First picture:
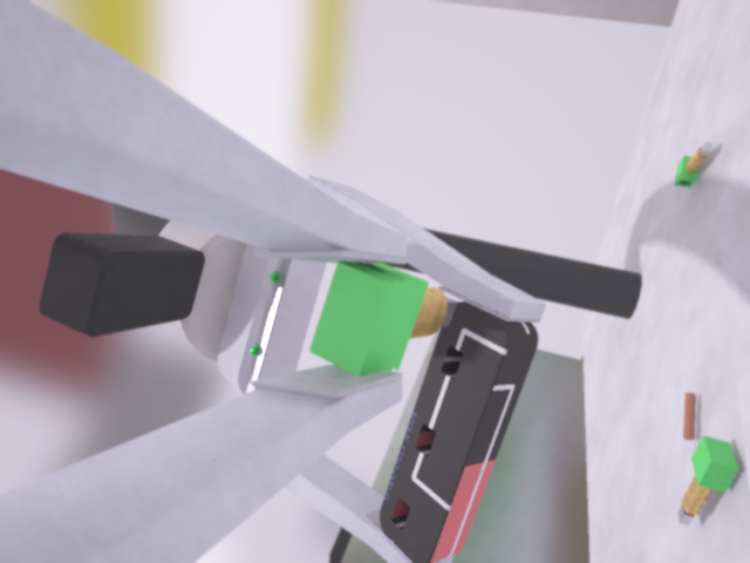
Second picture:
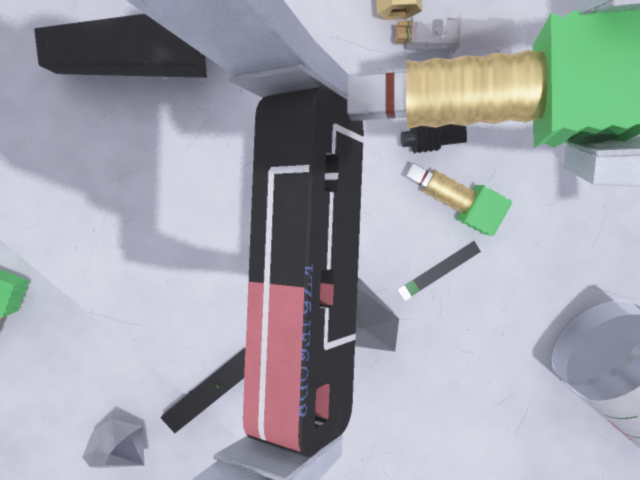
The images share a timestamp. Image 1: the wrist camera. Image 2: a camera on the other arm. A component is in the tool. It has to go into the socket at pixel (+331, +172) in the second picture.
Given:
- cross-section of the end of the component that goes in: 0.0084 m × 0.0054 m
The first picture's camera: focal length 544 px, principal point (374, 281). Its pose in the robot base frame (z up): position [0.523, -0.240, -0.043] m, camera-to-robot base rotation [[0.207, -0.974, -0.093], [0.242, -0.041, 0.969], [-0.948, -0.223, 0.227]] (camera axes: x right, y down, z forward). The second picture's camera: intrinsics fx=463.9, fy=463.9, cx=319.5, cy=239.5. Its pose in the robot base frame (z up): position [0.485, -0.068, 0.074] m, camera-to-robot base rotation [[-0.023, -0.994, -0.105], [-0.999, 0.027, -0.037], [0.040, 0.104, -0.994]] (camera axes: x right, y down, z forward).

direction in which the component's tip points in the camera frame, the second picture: [-0.98, 0.01, 0.21]
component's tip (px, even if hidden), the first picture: (445, 310)

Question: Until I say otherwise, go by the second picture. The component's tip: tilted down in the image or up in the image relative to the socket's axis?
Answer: up
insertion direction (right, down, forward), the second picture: [-0.85, -0.03, 0.52]

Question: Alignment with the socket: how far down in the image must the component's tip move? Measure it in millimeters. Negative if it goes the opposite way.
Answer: 16

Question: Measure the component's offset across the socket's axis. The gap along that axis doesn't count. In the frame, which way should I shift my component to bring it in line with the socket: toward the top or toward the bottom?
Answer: bottom
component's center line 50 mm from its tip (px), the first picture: (363, 317)
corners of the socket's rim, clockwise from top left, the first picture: (449, 345), (463, 353), (454, 380), (440, 371)

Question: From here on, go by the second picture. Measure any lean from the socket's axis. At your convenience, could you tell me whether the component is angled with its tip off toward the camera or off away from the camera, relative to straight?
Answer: Toward
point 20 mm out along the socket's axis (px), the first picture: (406, 363)
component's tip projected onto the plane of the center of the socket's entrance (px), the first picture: (457, 311)
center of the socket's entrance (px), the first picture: (451, 362)

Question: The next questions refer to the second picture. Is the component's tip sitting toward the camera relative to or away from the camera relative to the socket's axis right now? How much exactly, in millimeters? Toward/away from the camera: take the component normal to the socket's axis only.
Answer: 0 mm
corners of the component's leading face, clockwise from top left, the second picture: (347, 76), (350, 84), (350, 120), (347, 114)
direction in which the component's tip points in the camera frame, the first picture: [0.47, 0.02, 0.88]

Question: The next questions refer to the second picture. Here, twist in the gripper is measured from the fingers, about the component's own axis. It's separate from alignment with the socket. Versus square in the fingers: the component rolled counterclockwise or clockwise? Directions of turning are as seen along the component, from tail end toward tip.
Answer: clockwise
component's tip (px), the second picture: (349, 98)
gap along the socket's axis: 6 mm
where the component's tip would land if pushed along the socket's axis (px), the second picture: (325, 102)
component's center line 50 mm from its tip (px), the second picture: (607, 80)

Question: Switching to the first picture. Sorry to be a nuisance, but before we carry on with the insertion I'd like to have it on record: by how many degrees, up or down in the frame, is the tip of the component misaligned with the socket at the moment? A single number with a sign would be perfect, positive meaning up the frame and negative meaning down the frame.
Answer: +4.7°

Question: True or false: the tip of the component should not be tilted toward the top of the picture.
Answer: True
